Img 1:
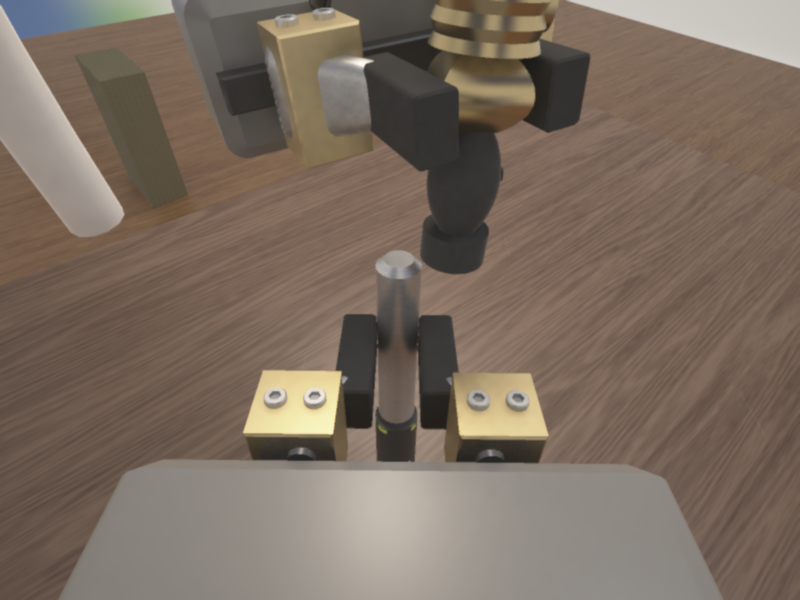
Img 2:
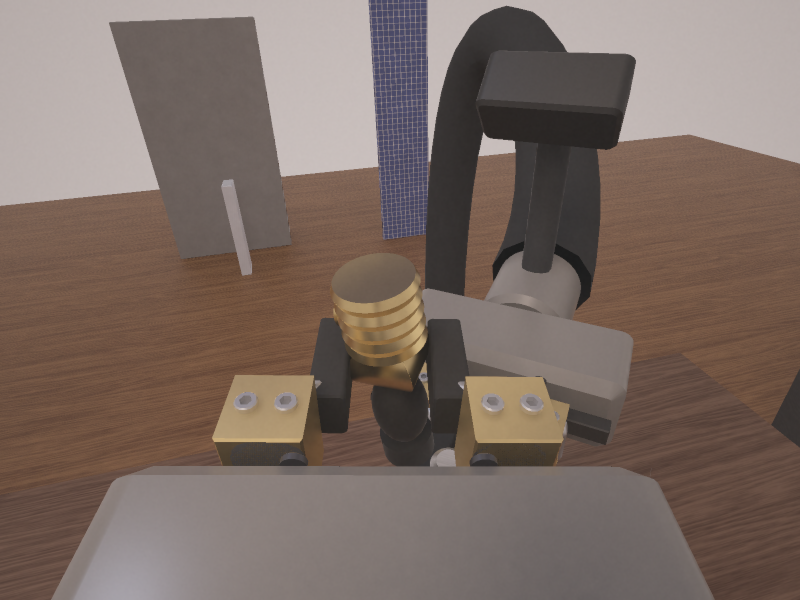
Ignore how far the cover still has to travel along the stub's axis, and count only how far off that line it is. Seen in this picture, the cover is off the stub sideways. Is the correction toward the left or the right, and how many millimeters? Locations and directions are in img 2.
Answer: Toward the right, 11.9 mm
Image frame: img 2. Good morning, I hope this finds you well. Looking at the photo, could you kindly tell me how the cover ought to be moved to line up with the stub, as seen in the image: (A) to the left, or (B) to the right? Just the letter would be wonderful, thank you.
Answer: B
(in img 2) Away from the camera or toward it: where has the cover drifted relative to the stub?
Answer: Away from it
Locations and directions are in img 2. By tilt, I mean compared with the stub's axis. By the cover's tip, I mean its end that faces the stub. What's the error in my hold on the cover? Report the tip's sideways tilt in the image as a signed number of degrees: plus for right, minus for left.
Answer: 3°
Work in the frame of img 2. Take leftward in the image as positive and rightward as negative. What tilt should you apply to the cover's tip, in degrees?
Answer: 3°
